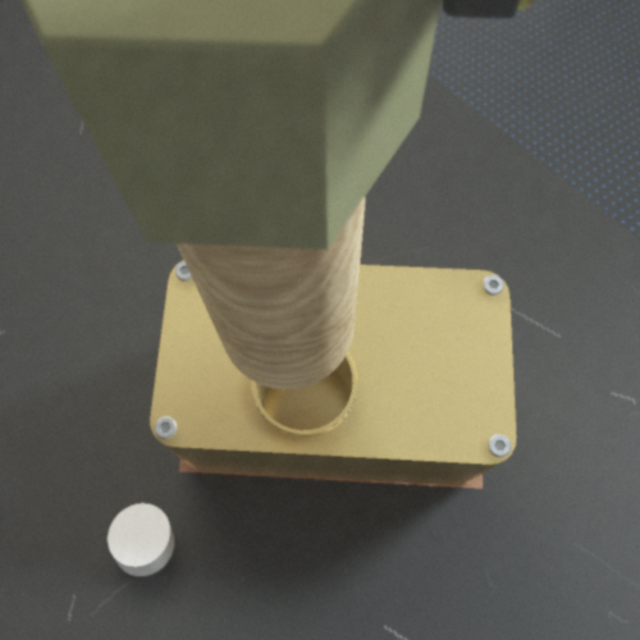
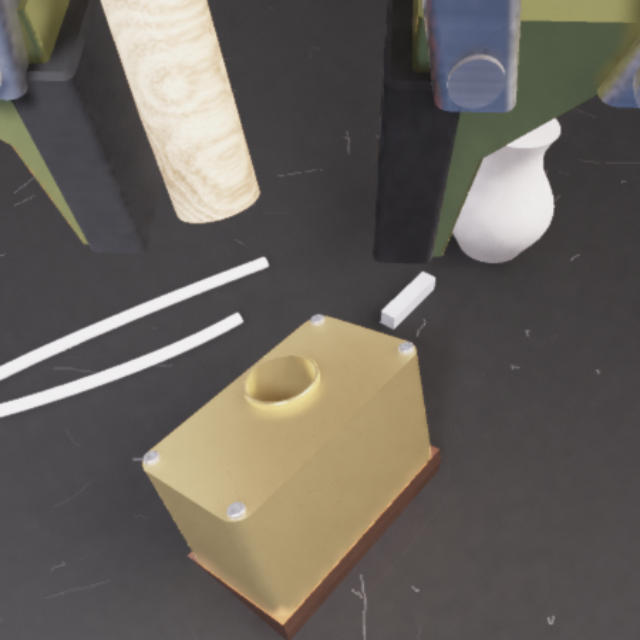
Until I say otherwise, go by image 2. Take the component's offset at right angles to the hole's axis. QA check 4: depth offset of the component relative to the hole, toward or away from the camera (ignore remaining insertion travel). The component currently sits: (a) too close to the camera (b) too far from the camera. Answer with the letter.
b

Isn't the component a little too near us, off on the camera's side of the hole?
No

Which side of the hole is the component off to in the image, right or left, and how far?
Left, 1.2 mm
